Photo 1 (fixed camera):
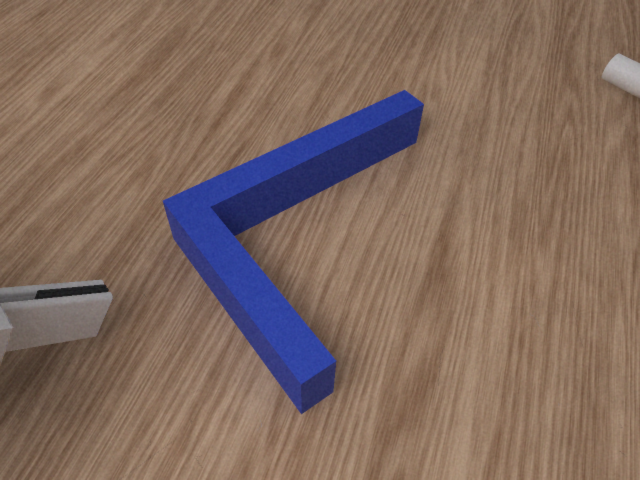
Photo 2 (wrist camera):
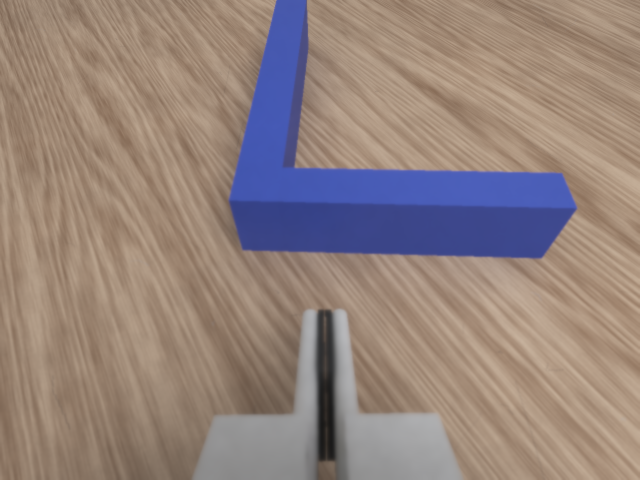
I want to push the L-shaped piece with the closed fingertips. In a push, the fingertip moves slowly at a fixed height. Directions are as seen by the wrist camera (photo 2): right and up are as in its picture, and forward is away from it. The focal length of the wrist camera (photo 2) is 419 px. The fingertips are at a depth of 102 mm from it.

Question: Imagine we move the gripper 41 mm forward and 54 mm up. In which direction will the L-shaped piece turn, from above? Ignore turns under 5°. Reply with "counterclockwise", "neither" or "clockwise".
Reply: neither
